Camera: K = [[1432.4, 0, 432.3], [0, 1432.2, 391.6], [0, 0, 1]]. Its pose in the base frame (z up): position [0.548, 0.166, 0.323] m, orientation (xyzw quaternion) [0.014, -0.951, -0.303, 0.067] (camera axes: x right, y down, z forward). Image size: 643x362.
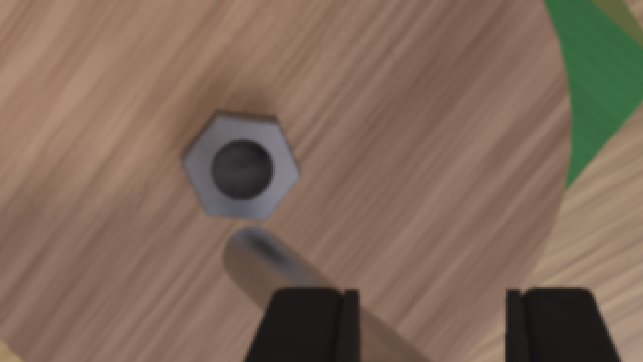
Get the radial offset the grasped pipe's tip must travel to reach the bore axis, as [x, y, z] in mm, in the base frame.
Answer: [0.6, -11.1, -1.4]

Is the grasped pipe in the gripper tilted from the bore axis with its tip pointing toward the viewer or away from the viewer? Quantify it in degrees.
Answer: Away, 8 deg

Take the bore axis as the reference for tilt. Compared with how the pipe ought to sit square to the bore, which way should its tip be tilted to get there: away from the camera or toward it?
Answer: Toward it

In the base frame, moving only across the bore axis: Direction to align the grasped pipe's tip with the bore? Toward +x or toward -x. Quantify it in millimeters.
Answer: +x, 1 mm

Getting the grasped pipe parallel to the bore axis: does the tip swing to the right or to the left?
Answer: Right

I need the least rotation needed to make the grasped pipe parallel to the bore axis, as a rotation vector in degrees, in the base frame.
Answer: [-10, 7, 0]

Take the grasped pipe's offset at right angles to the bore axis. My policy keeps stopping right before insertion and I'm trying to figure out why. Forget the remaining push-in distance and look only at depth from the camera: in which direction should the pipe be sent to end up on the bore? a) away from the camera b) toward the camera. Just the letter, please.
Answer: b
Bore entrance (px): (242, 170)
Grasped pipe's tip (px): (252, 257)
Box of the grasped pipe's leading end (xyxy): [222, 226, 282, 287]
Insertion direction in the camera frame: [-0.22, -0.46, 0.86]
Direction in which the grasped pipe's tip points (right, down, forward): [-0.35, -0.30, 0.89]
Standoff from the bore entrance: 7 mm
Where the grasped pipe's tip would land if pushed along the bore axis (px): (247, 239)
